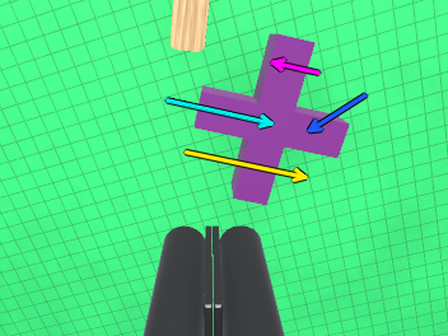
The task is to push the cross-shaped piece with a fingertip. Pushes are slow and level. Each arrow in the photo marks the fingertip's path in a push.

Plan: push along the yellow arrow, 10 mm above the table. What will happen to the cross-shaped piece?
It slides, and turns counterclockwise by about 55° (seen from above).
